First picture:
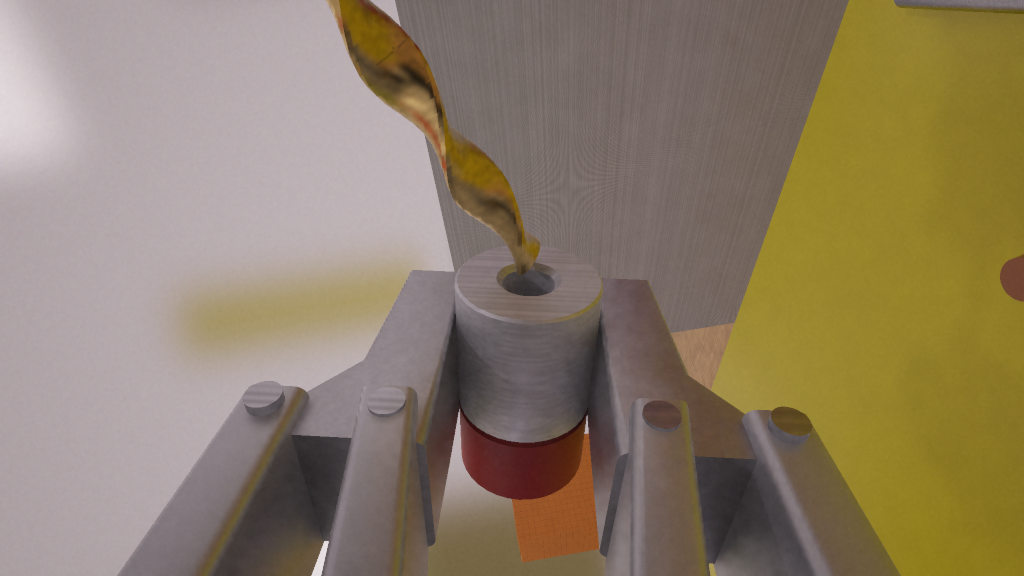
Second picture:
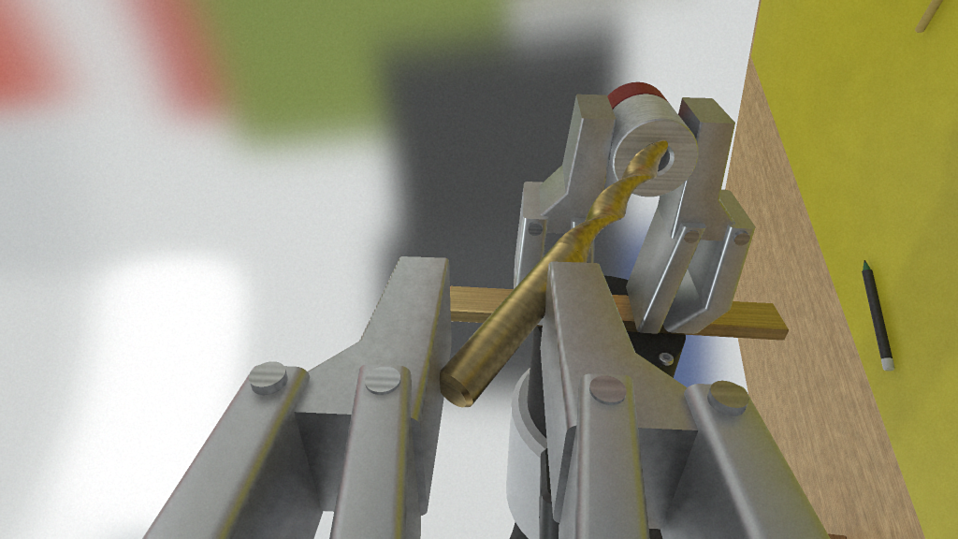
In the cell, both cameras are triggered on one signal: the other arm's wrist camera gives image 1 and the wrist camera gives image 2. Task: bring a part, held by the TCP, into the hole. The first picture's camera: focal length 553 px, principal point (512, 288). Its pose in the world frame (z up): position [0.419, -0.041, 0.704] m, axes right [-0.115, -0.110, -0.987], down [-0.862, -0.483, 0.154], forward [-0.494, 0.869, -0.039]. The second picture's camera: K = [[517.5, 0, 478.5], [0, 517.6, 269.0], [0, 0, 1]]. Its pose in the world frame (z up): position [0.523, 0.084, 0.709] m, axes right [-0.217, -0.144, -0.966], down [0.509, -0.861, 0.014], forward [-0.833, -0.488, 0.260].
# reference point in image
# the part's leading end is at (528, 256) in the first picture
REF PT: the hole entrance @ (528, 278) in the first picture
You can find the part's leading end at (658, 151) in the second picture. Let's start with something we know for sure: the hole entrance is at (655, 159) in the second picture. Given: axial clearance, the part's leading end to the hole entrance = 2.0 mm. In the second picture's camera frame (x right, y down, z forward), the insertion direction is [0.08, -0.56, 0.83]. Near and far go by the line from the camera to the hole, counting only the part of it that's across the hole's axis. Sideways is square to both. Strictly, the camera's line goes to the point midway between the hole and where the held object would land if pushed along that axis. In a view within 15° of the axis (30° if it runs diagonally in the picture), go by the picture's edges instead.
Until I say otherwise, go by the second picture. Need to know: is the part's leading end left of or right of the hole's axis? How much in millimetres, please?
right, 1.7 mm

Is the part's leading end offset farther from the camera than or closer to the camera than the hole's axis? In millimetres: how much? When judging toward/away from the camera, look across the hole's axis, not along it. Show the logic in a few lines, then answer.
The second picture: leading end at (658, 151), hole at (655, 159)
The first picture: leading end at (528, 256), hole at (528, 278)
Let g be the gap along the axis, d the offset away from the second picture's camera, and s the offset to the right in the second picture
s ≈ 1.7 mm
In the second picture it looks -1.6 mm out along the axis: 0.43 g + 0.9 d - 0.01 s = -1.6
In the first picture it looks 3.4 mm out along the axis: 0.85 g - 0.42 d + 0.31 s = 3.4
Solving: g = 2.0 mm, d = -2.7 mm
So: closer, 2.7 mm

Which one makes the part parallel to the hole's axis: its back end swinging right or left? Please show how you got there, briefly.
Leading end at (658, 151)
50 mm back along its center line: (569, 255)
If it were straight, that would be at (712, 247)
The difference has a component of 131.1 px left
At about 5.11 px/mm, that's 131.1 / 5.11 = 25.7 mm
Its back end leans asin(25.7 / 50) = 31° that way, so its leading end points right
So: right

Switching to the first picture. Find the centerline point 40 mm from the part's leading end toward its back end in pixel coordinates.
(361, 23)

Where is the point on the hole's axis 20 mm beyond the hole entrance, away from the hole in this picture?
(534, 152)

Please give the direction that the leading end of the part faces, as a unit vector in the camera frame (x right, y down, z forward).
[0.50, 0.64, 0.58]

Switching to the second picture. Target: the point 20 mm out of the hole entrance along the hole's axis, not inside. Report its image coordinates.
(671, 191)

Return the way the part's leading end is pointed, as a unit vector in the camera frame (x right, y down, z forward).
[0.58, -0.58, 0.57]

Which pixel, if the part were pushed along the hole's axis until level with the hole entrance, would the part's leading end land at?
(656, 148)

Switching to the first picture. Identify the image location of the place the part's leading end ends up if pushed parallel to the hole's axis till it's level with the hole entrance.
(528, 267)

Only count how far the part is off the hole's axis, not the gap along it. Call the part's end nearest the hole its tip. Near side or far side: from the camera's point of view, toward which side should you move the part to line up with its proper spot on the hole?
Near side
